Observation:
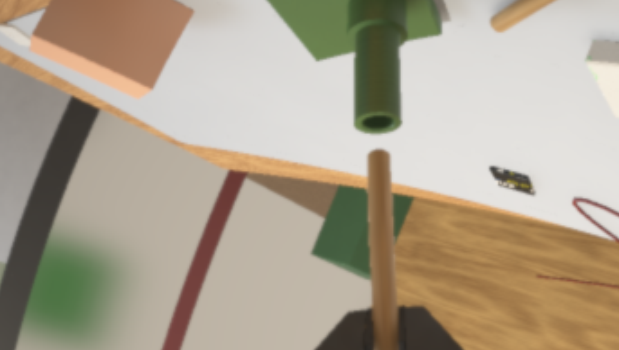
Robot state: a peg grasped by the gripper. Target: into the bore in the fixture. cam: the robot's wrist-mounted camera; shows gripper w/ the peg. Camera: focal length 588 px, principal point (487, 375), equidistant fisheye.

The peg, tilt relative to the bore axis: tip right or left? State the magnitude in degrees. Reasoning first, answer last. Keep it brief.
Tip at (378, 152)
30 mm back along its center line: (383, 276)
If it were straight, that would be at (383, 276)
The difference has a component of 0.2 px right
At about 4.54 px/mm, that's 0.2 / 4.54 = 0.0 mm
Its rear end leans asin(0.0 / 30) = 0° that way
=> 0°
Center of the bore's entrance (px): (377, 123)
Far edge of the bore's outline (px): (378, 130)
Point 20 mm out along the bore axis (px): (380, 201)
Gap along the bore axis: 7.2 mm
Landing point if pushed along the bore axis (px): (378, 125)
